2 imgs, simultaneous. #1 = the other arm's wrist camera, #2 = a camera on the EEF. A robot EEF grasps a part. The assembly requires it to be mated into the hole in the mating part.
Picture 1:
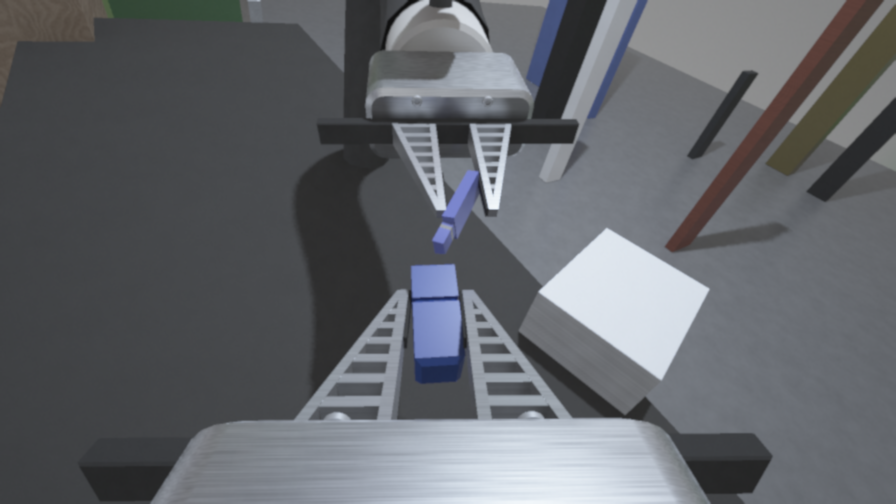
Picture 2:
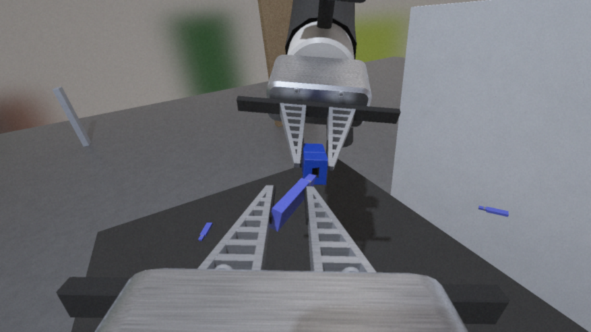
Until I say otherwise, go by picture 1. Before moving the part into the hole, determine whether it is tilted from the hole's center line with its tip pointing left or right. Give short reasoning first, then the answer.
Tip at [438, 248]
30 mm back along its center line: [464, 199]
If it were straight, that would be at [433, 191]
The difference has a component of 30.6 px right
At about 2.41 px/mm, that's 30.6 / 2.41 = 12.7 mm
Its tail end leans asin(12.7 / 30) = 25° that way, so its tip points left
Answer: left

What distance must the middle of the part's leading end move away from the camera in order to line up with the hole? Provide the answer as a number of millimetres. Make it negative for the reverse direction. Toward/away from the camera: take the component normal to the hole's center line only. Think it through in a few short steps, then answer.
Picture 1: tip at [438, 248], hole at [432, 279]
Picture 2: tip at [311, 178], hole at [315, 172]
Let g be the gap along the axis, d the offset away from picture 1's camera, and s the offset to the right in picture 1
s ≈ 3.4 mm
In picture 1 it looks 11.1 mm out along the axis: 0.82 g - 0.57 d + 0.01 s = 11.1
In picture 2 it looks 3.2 mm out along the axis: 0.41 g + 0.86 d - 0.29 s = 3.2
Solving: g = 12.7 mm, d = -1.2 mm
Answer: 1.2

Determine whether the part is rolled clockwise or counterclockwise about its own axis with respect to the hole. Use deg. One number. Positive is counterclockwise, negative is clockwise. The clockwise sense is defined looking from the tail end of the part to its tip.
-11

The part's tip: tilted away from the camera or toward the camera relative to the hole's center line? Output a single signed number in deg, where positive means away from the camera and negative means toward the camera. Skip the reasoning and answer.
-6
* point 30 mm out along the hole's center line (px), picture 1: [427, 216]
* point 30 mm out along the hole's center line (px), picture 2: [320, 196]
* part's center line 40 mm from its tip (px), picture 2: [278, 216]
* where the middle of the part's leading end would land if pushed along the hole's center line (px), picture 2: [310, 170]
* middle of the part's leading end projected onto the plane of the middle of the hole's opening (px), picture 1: [441, 276]

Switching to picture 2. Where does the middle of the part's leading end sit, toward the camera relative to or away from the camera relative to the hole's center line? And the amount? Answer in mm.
toward, 2.1 mm
